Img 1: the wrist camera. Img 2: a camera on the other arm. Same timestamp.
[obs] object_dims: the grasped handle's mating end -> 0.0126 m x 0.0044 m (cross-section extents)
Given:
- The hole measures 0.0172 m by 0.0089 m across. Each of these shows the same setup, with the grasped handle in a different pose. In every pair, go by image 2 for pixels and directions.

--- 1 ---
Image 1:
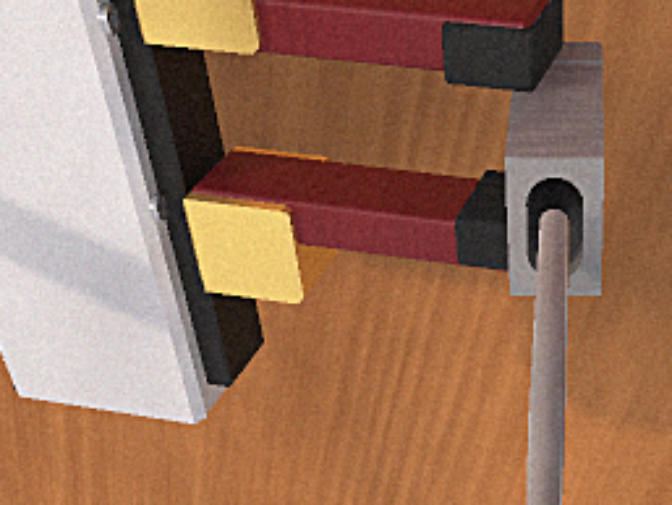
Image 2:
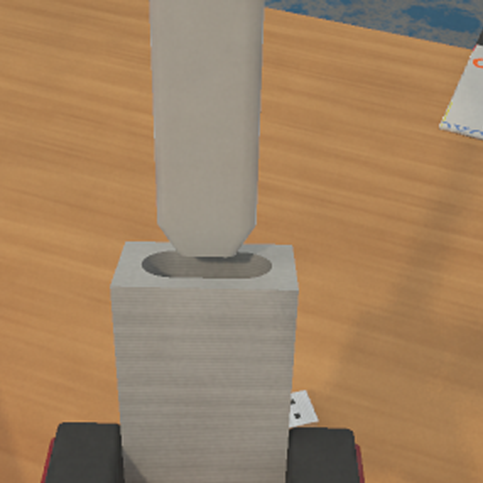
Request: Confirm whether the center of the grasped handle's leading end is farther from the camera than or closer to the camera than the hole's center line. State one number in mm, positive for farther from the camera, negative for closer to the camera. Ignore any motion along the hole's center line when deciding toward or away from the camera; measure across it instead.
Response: 0.0
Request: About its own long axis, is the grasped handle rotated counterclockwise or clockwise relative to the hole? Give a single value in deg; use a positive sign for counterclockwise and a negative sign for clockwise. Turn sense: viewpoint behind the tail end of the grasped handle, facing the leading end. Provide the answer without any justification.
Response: 0

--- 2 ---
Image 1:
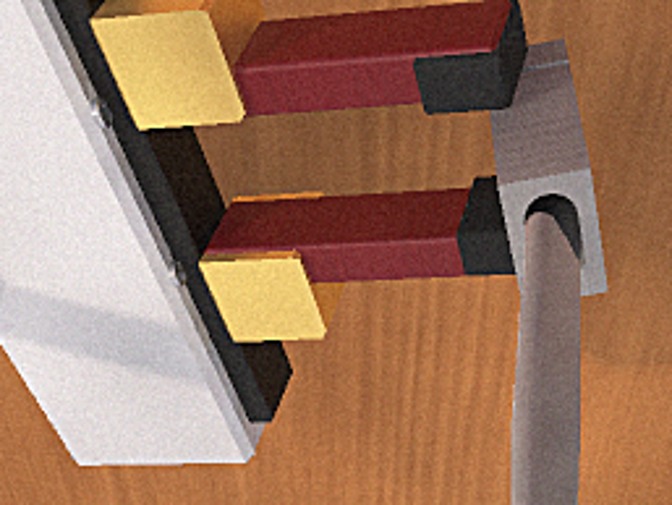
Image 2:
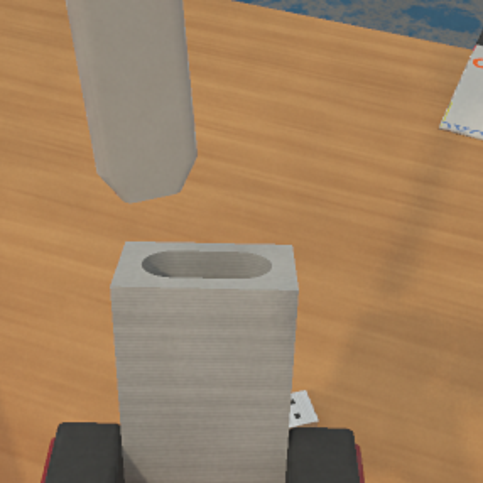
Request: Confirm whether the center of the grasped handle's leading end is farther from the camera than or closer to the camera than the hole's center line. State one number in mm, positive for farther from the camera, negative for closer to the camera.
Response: 0.7
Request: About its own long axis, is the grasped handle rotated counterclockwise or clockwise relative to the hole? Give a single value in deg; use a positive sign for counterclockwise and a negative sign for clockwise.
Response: 21

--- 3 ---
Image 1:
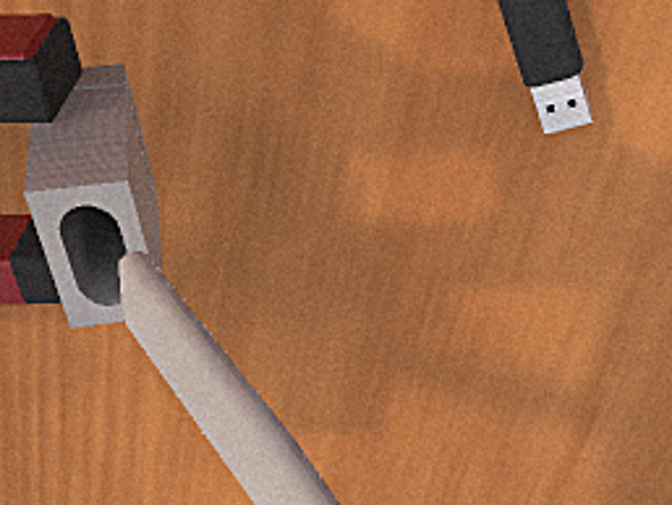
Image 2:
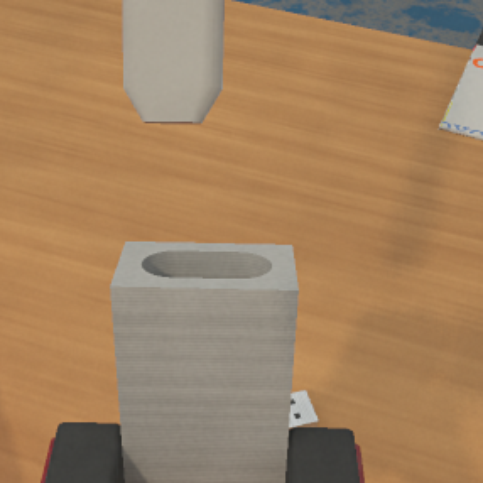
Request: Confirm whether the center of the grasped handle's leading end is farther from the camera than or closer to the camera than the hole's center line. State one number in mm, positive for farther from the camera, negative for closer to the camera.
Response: 5.9
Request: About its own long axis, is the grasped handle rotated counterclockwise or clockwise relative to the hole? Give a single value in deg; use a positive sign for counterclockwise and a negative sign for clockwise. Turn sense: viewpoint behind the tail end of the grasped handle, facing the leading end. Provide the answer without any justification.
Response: -11

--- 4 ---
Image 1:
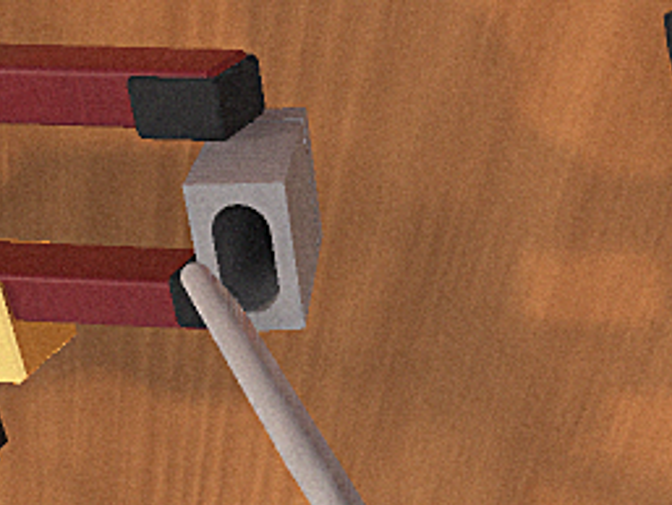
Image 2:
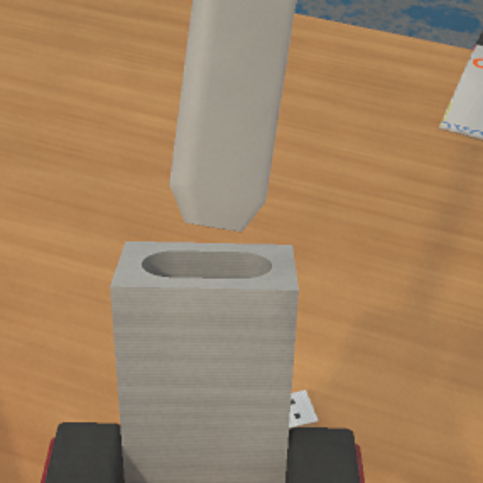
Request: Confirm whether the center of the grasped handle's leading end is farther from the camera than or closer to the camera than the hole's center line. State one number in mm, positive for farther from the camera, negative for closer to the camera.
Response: -5.4
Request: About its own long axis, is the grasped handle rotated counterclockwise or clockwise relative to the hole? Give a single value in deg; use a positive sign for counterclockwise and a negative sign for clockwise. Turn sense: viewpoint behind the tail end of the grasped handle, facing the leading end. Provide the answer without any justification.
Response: 29
